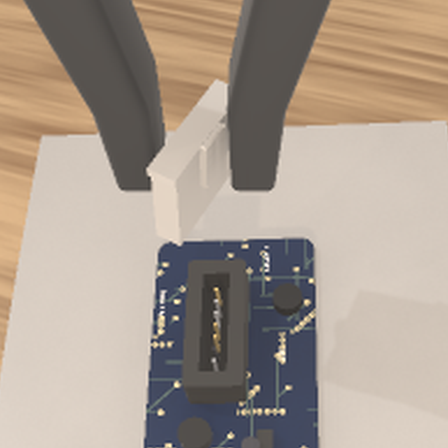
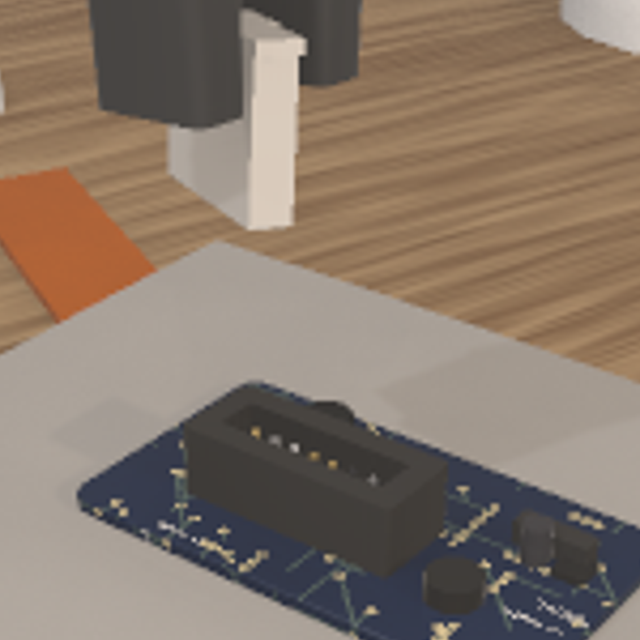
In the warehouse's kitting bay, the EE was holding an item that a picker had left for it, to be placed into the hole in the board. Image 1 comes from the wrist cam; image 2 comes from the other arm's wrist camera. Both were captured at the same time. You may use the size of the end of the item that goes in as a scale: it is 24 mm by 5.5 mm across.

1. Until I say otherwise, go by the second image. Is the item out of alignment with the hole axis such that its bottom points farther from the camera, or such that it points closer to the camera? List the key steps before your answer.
If it were straight, the item would be seen about 67° from end-on
It's seen about 73° from end-on
Its top leans 73 - 67 = 6° farther from the camera, so its bottom points closer to the camera
Answer: Closer

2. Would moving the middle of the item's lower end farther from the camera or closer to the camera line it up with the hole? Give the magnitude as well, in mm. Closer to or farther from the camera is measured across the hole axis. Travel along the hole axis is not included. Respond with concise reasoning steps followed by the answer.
The second image: bottom at x=227, y=200, hole at x=313, y=443
The first image: bottom at x=198, y=199, hole at x=214, y=320
Let g be the gap along the axis, d the offset away from the second image's camera, and s the offset to the right in the second image
s ≈ -10.4 mm
In the second image it looks 28.9 mm out along the axis: 0.85 g + 0.52 d + 0.01 s = 28.9
In the first image it looks 3.0 mm across the axis (right is positive): 0.92 d + 0.39 s = 3.0
Solving: g = 29.4 mm, d = 7.7 mm
Answer: 7.7 mm closer

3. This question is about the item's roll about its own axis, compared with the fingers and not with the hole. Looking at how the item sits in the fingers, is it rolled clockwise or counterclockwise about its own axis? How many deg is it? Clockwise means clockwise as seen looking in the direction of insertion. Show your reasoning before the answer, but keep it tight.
Across its bottom, its midline runs from x=206, y=202 to x=248, y=197
Square in the fingers, that would run from x=212, y=205 to x=241, y=195
So it's rolled about 27° clockwise
Answer: 27 deg clockwise

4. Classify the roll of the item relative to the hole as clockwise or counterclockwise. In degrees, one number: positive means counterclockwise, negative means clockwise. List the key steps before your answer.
Across its bottom, its midline runs from x=206, y=202 to x=248, y=197
Matched to the hole, that would run from x=212, y=205 to x=241, y=195
So it's rolled about 27° clockwise
Answer: -27

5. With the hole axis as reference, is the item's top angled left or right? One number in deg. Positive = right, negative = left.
+2

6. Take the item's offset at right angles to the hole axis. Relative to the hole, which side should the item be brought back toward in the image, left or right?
Right

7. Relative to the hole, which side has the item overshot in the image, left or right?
Left
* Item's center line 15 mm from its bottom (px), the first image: x=197, y=152
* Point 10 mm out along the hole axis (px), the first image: x=209, y=299
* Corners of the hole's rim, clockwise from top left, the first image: x=203, y=273, x=229, y=272, x=226, y=370, x=198, y=371
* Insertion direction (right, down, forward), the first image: [0.06, 0.62, 0.79]
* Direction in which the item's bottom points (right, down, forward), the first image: [-0.05, 0.64, 0.76]
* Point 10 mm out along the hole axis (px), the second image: x=314, y=372
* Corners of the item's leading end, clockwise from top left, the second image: x=167, y=175, x=208, y=171, x=292, y=227, x=248, y=232
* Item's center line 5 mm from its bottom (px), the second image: x=228, y=160
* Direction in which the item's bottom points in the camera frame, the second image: [-0.04, 0.87, 0.49]
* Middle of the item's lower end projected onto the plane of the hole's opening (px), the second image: x=230, y=412
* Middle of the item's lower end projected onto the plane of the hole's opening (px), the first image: x=215, y=271
